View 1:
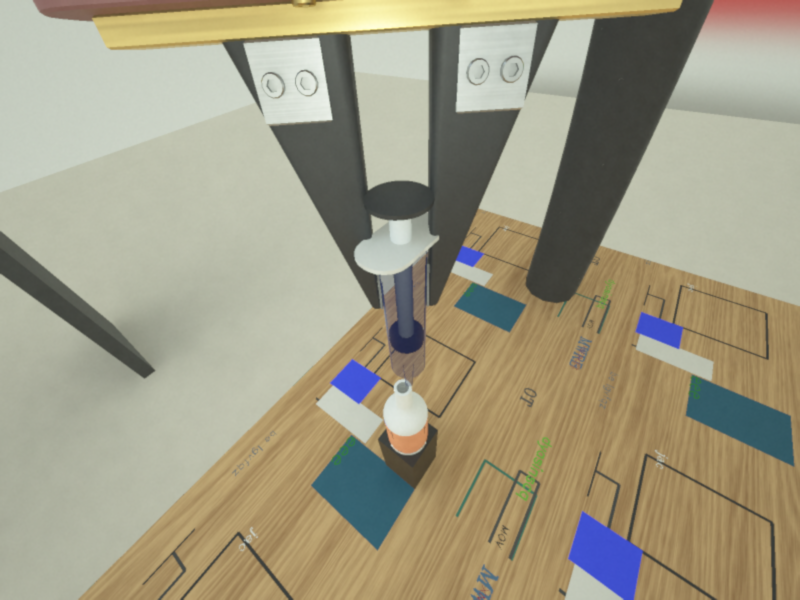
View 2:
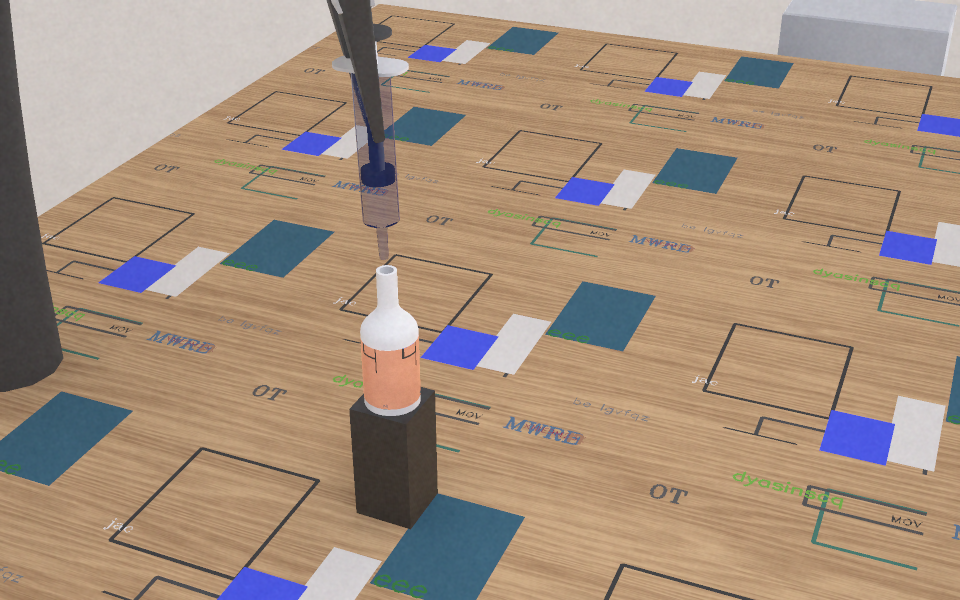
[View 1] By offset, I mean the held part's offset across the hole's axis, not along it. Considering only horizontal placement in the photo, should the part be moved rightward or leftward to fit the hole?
It should be moved leftward.
